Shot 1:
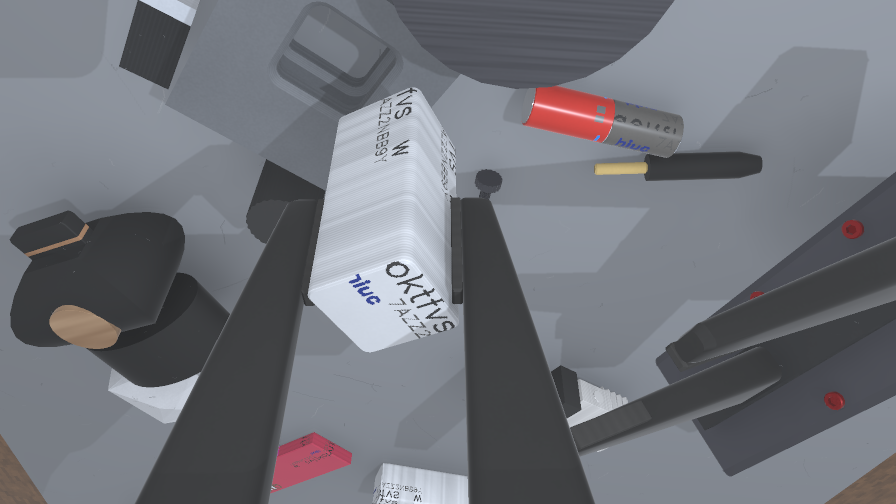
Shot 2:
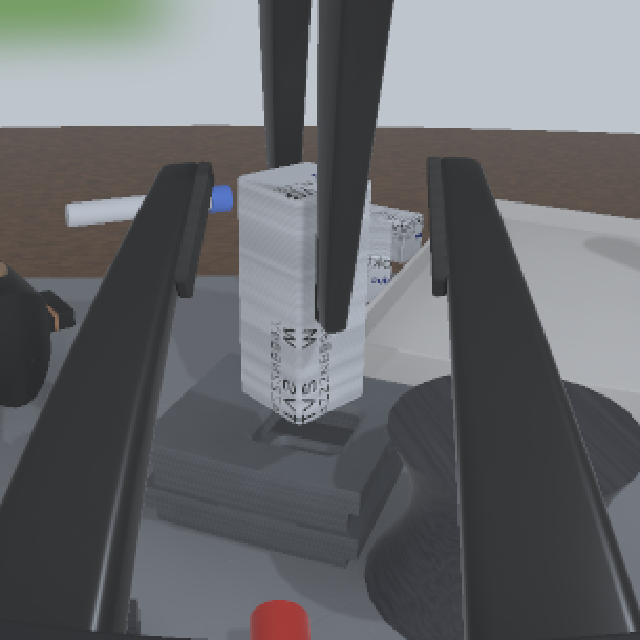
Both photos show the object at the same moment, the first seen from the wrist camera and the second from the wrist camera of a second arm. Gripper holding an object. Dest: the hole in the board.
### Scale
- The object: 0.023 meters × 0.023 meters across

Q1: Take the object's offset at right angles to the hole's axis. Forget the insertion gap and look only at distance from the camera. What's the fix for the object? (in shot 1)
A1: Move it toward the camera.
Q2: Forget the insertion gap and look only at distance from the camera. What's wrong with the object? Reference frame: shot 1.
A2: Too far from the camera.
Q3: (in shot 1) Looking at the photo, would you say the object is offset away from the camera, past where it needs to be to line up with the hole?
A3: Yes
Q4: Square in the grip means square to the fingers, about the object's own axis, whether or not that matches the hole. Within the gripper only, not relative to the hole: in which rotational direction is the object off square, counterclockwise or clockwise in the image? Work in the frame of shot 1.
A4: Counterclockwise
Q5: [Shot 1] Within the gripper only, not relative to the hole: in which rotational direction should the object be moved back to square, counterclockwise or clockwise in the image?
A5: Clockwise
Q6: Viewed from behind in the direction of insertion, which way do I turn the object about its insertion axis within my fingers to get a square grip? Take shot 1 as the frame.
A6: Clockwise
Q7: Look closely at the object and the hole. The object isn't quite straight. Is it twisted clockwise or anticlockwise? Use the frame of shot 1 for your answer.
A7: clockwise
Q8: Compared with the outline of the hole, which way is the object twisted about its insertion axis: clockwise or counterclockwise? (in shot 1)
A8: It's twisted clockwise.
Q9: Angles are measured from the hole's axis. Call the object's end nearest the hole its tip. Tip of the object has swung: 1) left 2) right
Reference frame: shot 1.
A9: 1
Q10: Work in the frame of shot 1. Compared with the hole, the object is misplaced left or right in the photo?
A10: Right
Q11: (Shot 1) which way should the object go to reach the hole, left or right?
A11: left
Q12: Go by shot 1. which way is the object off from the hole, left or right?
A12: right
